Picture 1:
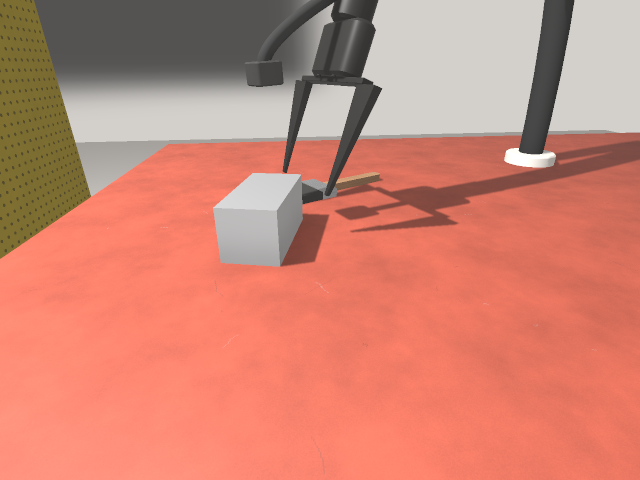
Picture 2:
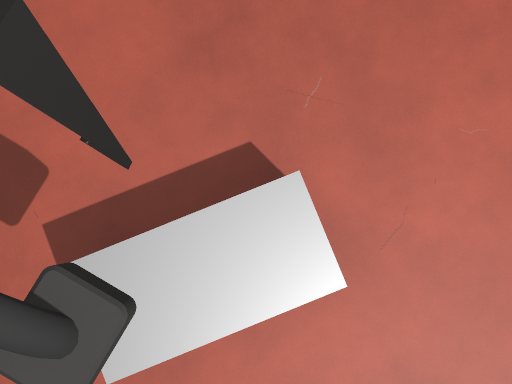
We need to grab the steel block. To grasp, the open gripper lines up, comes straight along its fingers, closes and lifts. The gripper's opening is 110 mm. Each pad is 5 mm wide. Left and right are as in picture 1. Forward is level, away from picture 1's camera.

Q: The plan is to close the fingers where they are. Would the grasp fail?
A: Yes
